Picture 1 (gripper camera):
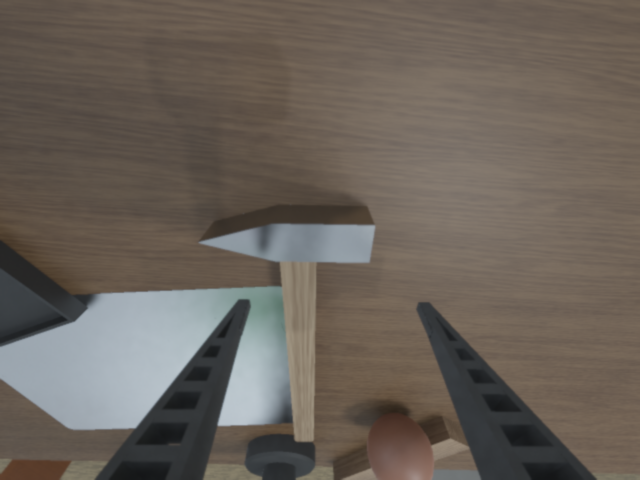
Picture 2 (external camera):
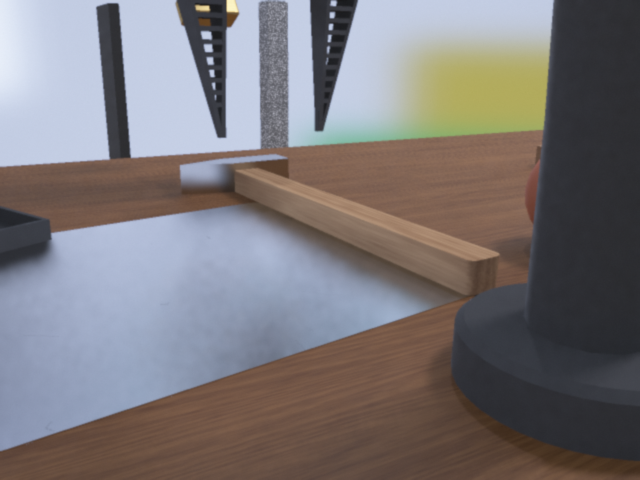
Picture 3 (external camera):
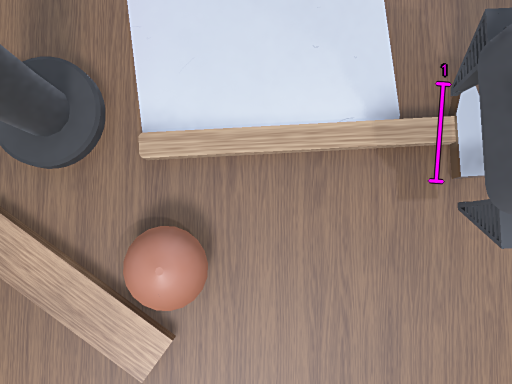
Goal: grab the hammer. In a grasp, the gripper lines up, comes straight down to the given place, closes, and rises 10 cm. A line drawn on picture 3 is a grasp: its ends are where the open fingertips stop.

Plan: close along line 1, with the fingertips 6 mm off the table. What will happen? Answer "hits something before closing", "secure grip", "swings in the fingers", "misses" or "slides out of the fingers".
secure grip
